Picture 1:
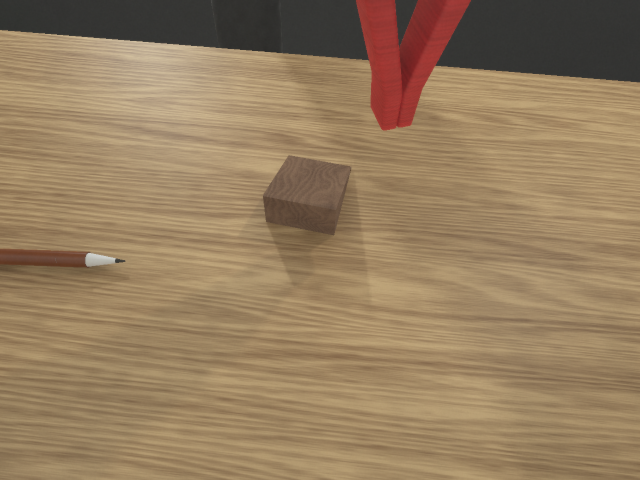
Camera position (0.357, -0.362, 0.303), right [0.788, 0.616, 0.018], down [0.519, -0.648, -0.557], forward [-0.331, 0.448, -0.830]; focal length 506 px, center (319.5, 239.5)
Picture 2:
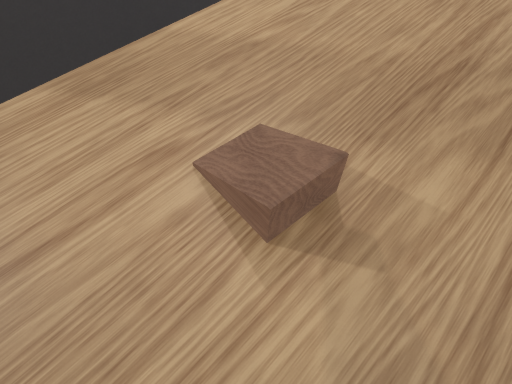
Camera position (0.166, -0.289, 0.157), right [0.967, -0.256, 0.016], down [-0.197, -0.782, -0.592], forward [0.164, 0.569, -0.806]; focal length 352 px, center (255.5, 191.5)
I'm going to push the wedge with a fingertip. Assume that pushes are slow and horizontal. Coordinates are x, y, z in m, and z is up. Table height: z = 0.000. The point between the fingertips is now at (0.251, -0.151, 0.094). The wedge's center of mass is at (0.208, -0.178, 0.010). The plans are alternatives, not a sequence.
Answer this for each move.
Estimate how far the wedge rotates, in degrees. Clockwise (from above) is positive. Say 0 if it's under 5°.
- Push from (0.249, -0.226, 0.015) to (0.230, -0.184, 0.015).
-28
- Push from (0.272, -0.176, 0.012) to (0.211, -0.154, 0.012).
-26
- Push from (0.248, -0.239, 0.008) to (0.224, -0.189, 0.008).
-23
